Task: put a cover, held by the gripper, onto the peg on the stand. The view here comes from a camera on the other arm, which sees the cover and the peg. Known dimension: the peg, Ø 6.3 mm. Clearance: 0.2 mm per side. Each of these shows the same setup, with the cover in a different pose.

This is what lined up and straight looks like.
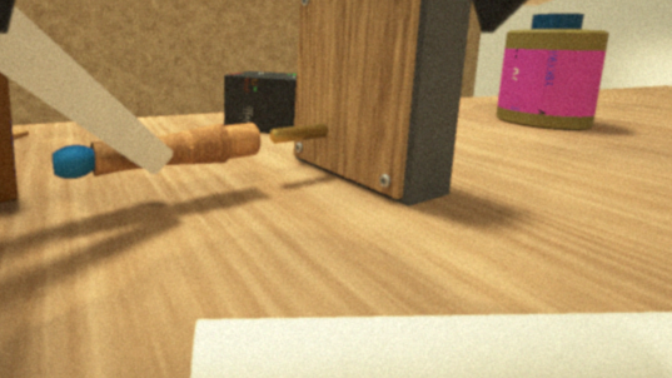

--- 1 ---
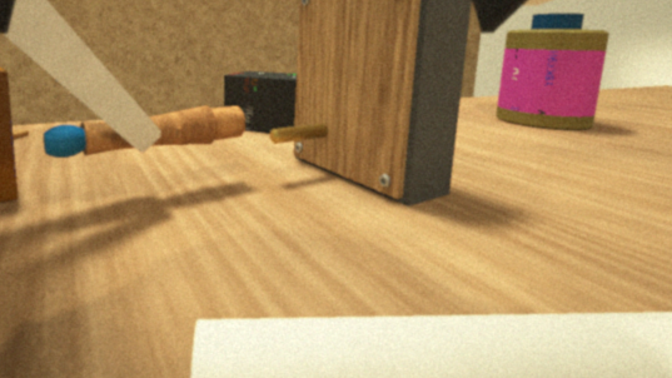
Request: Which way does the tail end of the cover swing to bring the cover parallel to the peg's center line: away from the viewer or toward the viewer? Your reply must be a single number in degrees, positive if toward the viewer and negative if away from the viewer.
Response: -3

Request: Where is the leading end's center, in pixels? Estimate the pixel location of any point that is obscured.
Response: (237, 121)

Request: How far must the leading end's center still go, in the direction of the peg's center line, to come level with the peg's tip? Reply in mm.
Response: 11 mm

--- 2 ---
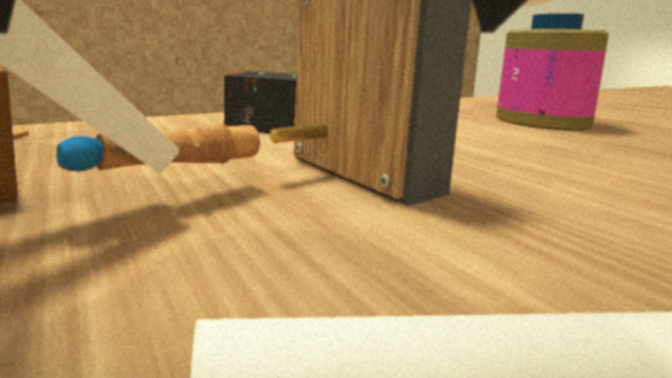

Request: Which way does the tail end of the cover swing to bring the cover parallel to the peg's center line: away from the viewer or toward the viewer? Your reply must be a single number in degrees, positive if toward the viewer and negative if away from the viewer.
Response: -9

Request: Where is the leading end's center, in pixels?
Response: (250, 141)

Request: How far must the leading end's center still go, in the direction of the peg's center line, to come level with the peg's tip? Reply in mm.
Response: 9 mm

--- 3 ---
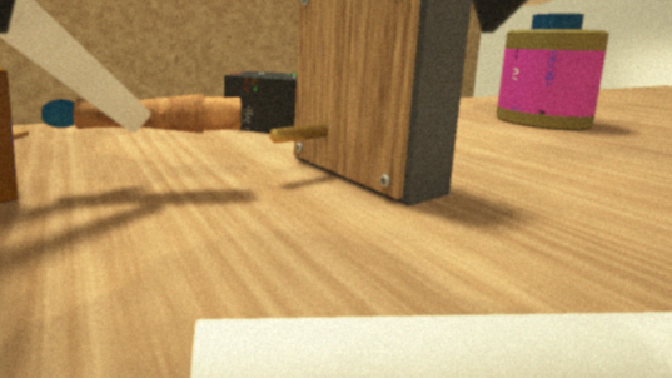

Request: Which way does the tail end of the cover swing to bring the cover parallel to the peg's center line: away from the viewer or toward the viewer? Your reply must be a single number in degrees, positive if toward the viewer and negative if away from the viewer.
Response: +23

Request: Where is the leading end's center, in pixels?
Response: (239, 113)

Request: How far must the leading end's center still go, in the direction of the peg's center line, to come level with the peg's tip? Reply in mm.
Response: 15 mm

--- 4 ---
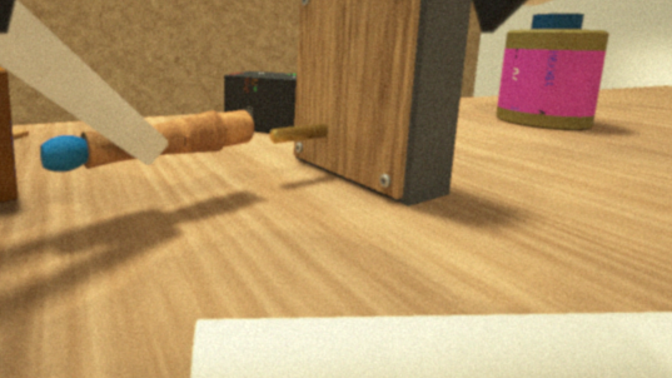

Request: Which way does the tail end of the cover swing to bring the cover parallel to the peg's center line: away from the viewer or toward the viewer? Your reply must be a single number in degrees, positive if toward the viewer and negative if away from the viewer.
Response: -7

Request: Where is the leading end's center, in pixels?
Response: (244, 126)

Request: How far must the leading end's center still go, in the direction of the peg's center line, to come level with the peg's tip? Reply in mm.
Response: 13 mm

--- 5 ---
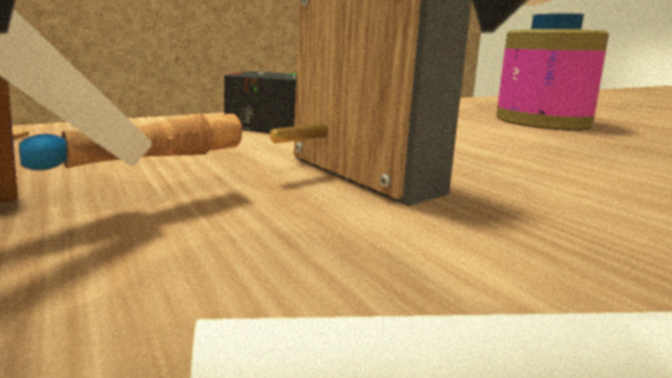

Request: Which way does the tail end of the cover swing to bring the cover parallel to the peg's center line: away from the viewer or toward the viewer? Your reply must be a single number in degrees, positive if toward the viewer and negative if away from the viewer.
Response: -4

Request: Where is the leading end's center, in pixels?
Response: (233, 130)

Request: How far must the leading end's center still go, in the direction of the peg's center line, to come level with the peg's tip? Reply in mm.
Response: 18 mm

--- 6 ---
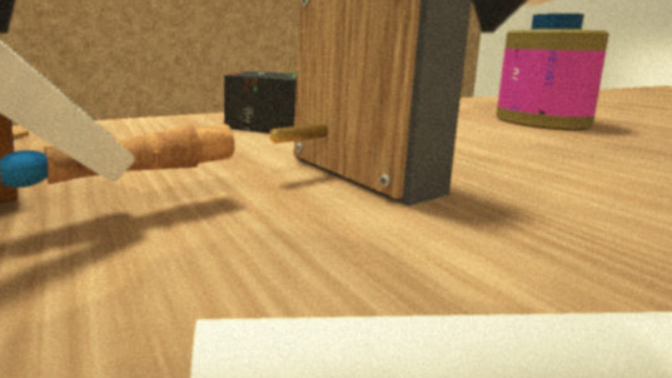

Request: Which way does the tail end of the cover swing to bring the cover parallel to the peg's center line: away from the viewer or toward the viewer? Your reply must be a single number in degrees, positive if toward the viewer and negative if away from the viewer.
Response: 0

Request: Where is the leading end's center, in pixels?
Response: (226, 141)

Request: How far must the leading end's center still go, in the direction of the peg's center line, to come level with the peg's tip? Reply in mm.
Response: 23 mm
